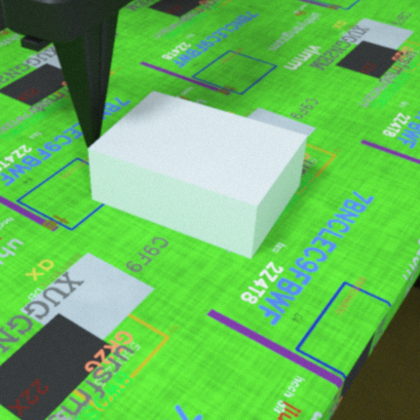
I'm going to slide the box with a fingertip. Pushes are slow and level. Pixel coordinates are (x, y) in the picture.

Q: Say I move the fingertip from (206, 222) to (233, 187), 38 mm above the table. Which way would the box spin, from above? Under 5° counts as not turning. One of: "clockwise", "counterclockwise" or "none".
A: counterclockwise
